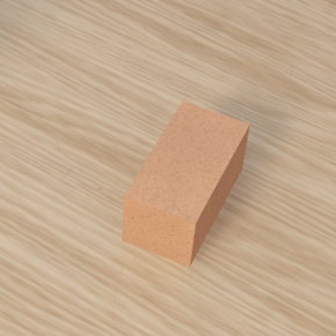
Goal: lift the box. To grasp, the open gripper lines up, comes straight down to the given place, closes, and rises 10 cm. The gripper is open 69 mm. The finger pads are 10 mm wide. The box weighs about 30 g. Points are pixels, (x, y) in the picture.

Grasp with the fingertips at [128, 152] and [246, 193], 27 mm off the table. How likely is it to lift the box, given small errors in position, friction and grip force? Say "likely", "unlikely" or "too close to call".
likely
